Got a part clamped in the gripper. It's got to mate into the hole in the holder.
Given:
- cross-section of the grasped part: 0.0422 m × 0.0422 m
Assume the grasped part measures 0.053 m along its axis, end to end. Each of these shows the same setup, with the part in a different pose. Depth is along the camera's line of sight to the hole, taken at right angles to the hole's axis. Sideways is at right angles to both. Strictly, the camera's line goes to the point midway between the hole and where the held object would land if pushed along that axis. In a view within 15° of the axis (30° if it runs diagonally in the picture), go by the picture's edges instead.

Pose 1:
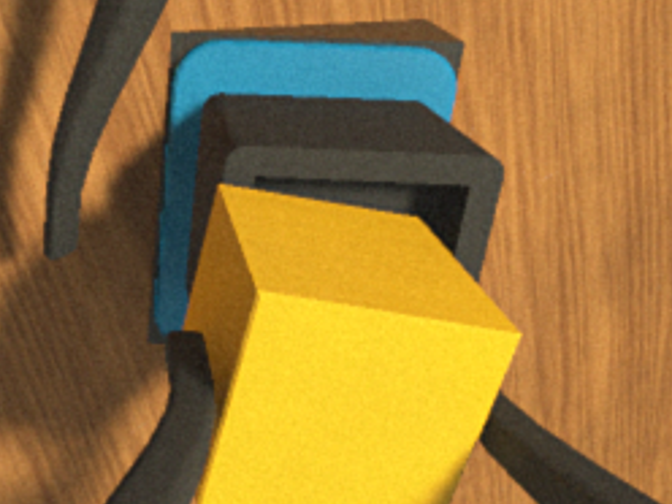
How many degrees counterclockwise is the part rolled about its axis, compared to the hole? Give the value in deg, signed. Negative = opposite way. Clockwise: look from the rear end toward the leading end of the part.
-7
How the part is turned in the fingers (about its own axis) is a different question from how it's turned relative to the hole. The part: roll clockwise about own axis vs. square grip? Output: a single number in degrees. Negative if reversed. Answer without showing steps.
7
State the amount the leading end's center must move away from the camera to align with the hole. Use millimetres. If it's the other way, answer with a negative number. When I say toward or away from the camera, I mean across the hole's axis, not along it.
8.1
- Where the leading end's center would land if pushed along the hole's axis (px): (283, 272)

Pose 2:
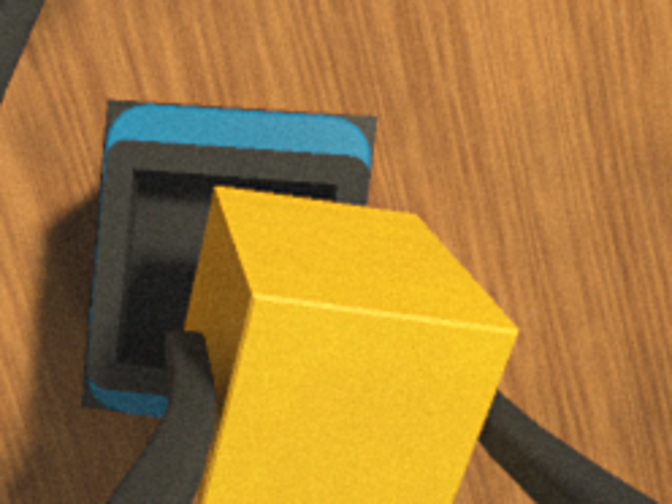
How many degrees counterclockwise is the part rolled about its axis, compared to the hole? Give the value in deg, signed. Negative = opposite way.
-5
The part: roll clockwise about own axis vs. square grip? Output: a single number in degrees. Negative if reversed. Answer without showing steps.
5
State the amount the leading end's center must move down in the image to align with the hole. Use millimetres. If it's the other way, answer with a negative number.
-2.0
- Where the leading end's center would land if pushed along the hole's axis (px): (288, 286)
